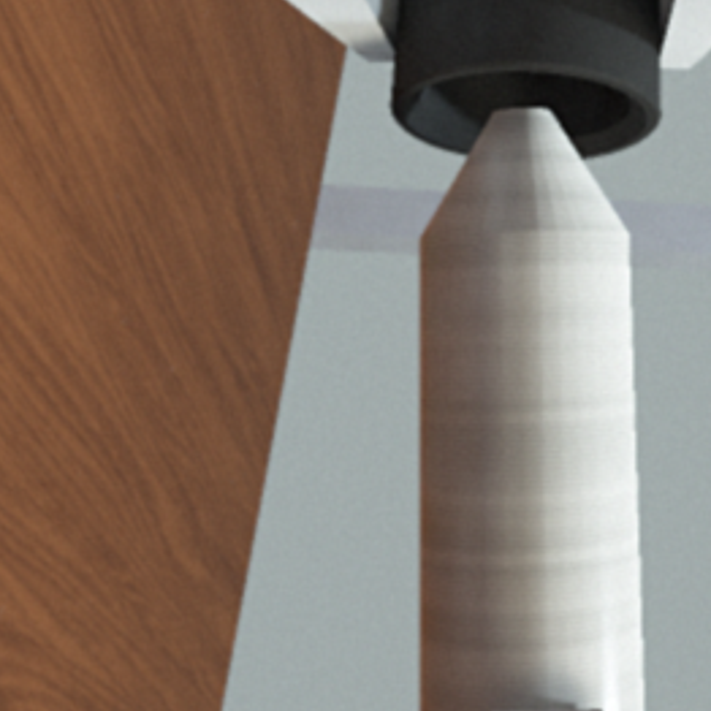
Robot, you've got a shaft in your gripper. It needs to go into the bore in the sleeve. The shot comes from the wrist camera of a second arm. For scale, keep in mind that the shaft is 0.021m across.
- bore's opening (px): [526, 118]
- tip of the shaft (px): [521, 112]
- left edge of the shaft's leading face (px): [493, 112]
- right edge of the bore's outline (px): [631, 122]
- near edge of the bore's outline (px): [527, 77]
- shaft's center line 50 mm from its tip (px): [530, 635]
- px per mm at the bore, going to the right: 9.5
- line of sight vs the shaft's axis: 83°
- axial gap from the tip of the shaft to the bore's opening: 0.9 mm
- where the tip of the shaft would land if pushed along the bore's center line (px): [522, 104]
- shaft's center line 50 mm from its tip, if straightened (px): [499, 647]
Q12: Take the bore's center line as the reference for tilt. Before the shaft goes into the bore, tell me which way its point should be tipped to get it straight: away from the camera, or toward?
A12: Away
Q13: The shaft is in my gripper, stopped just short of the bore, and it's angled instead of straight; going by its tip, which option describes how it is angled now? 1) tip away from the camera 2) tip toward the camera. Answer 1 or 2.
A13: 2
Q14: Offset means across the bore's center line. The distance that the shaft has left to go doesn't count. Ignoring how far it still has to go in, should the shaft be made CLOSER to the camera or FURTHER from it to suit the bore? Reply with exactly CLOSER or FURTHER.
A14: FURTHER
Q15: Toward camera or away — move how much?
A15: 4.0 mm away from the camera.
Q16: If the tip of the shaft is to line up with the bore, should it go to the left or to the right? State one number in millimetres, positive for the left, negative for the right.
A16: -0.5
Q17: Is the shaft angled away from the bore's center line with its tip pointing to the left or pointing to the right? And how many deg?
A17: left, 3°
